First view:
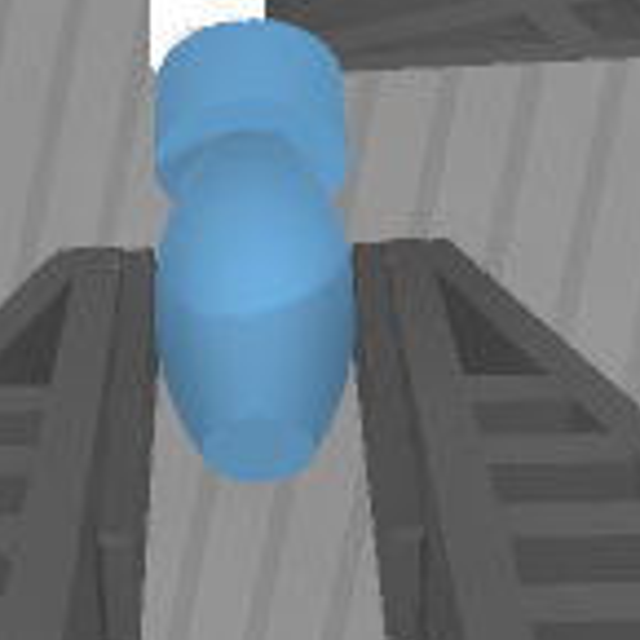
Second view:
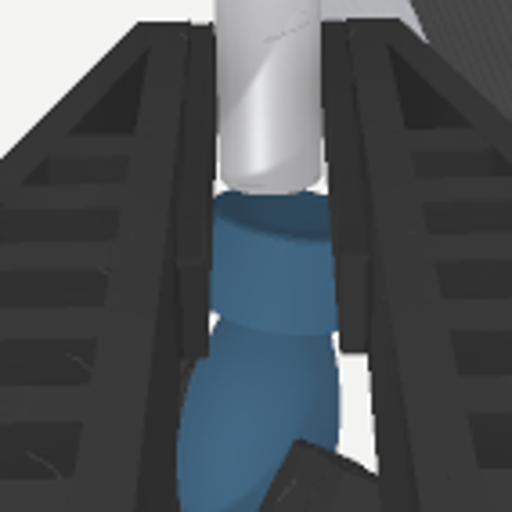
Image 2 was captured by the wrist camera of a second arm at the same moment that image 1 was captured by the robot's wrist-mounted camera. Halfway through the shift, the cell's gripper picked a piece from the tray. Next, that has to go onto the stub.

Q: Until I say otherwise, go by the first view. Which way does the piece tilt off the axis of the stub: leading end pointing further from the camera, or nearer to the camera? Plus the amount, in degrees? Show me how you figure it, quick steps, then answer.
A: If it were straight, the piece would be seen about 57° from end-on
It's seen about 46° from end-on
Its rear end leans 57 - 46 = 11° nearer to the camera, so its leading end points further from the camera
=> 11° further

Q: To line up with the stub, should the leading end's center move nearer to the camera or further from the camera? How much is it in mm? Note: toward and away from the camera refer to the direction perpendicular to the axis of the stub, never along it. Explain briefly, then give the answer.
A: The first view: leading end at (249, 83), stub at (207, 57)
The second view: leading end at (292, 211), stub at (270, 173)
Let g be the gap along the axis, d the offset away from the first view's camera, and s the offset to the right in the first view
s ≈ 3.1 mm
In the first view it looks 1.9 mm out along the axis: 0.83 g + 0.55 d - 0.01 s = 1.9
In the second view it looks 3.2 mm out along the axis: 0.92 g - 0.24 d + 0.32 s = 3.2
Solving: g = 2.4 mm, d = -0.1 mm
=> 0.1 mm further

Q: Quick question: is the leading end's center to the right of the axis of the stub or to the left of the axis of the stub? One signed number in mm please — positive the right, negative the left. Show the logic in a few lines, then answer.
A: Leading end at (249, 83), stub at (207, 57)
Gap along the axis ≈ 2.4 mm
Pushed straight on, it lands at (248, 56)
Its miss has a component of 40.9 px to the right
Scale that way ≈ 13.19 px/mm
Offset = 40.9 / 13.19 = 3.1 mm
=> +3.1
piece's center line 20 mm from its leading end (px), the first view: (254, 290)
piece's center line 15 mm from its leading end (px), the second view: (267, 375)
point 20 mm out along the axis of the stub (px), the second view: (274, 378)
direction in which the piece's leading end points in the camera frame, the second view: [0.14, -0.97, -0.19]
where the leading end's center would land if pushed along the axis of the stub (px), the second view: (292, 185)

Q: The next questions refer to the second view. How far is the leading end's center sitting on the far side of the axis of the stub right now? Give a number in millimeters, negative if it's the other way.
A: -2.5

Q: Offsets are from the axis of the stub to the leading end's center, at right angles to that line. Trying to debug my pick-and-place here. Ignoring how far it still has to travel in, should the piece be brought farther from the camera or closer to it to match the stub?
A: Farther
